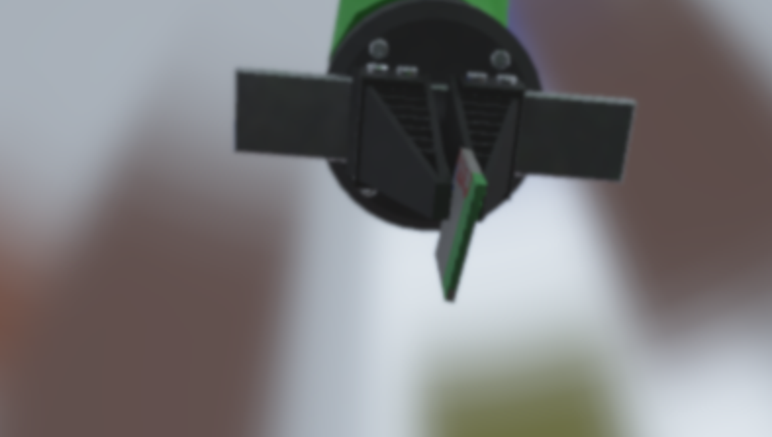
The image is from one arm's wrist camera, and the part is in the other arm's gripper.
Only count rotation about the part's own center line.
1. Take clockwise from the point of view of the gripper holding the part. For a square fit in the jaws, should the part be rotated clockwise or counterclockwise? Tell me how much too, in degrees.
9° clockwise
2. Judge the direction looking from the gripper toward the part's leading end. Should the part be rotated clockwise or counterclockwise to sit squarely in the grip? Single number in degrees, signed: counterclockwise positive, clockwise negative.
-9
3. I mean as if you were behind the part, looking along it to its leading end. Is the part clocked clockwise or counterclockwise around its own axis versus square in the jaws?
counterclockwise
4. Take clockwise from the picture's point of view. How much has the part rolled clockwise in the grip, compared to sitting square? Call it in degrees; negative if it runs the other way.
+9
